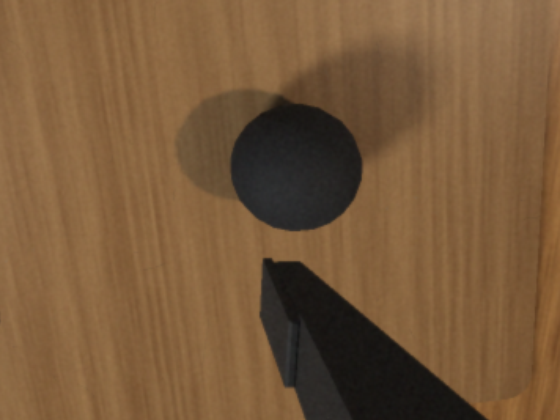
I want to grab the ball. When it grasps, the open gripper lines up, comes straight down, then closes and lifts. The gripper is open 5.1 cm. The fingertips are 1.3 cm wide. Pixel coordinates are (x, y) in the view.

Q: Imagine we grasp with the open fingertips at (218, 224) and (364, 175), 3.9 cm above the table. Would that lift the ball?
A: No.
